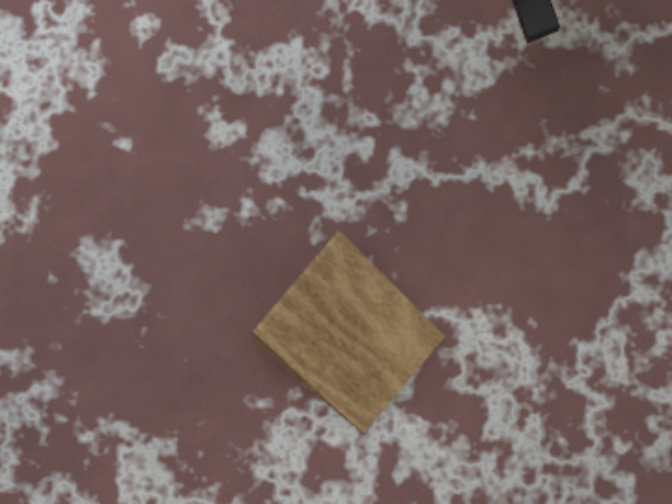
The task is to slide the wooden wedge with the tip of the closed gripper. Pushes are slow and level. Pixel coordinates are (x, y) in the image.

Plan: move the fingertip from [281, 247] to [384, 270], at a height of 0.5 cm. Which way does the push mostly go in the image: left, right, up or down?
right

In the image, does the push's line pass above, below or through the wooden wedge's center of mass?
Above it

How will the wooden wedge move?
It slides, and turns clockwise by about 40° (seen from above).
